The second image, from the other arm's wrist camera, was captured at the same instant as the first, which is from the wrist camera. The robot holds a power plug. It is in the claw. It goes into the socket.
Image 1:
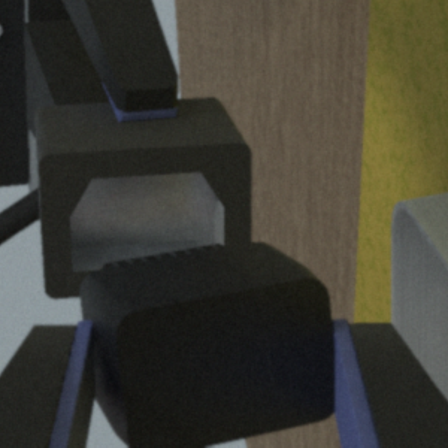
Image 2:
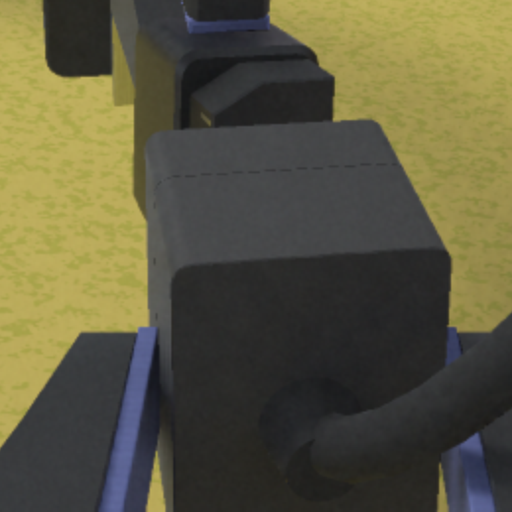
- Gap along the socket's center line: 19.2 mm

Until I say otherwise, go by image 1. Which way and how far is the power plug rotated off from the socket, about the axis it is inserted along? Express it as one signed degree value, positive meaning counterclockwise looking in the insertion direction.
+3.5°

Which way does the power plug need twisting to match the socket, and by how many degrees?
Clockwise, 3.5°
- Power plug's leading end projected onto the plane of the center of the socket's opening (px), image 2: [303, 270]
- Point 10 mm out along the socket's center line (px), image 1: [156, 249]

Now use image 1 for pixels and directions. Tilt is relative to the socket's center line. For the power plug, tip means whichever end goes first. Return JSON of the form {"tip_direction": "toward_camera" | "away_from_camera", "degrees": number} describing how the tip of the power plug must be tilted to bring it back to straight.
{"tip_direction": "toward_camera", "degrees": 8.6}

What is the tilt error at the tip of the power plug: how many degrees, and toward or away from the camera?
8.6° away from the camera
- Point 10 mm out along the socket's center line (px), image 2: [249, 220]
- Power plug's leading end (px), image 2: [271, 180]
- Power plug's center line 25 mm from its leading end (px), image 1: [226, 362]
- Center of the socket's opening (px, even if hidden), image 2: [264, 270]
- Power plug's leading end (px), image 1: [167, 304]
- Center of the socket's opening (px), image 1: [147, 221]

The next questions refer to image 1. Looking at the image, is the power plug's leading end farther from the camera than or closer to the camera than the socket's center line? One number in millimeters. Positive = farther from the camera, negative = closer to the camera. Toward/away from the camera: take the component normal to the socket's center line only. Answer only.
+3.7

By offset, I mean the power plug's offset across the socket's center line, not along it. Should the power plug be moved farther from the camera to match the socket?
No
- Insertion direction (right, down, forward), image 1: [-0.15, -0.25, 0.96]
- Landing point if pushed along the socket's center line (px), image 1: [150, 245]
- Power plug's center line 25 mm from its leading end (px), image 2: [201, 115]

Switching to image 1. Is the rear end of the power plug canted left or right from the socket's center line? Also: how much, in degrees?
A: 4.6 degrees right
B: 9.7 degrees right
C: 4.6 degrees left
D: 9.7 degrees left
B

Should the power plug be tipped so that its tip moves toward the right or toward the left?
Its tip should move toward the right.

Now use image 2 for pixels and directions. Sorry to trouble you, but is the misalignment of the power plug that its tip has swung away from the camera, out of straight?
No

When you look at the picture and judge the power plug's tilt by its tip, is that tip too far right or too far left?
The tip is too far right.
